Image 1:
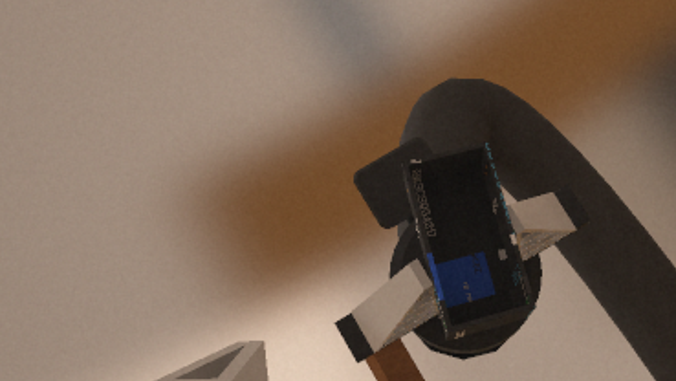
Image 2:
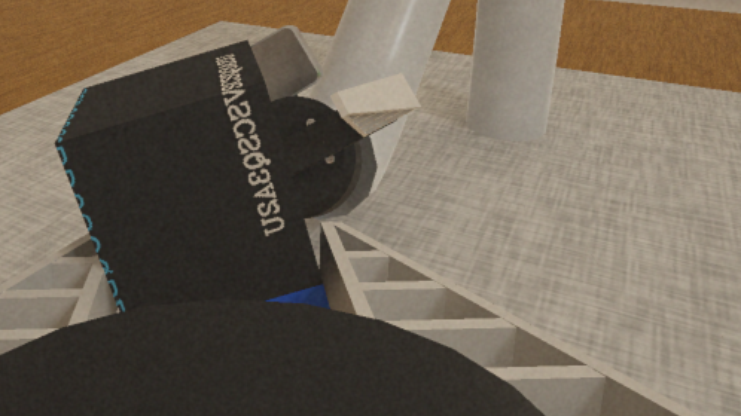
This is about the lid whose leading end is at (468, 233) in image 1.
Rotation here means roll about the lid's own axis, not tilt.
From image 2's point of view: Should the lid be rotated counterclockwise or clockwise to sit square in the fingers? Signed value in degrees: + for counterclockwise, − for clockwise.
-16

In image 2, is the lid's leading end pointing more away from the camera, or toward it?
away

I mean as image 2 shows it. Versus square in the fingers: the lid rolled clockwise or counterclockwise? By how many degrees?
counterclockwise, 16 deg

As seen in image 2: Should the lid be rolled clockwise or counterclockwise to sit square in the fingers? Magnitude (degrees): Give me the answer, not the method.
clockwise, 16 deg
